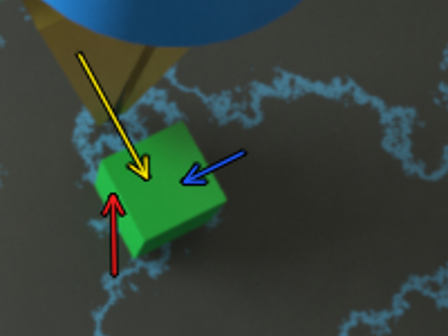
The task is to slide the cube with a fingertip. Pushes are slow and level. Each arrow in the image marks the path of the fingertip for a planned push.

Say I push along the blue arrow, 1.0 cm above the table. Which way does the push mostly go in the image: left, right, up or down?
left

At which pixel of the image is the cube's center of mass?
(157, 192)

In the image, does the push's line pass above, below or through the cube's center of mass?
Through it

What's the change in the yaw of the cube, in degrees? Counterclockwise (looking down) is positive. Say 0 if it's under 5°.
0
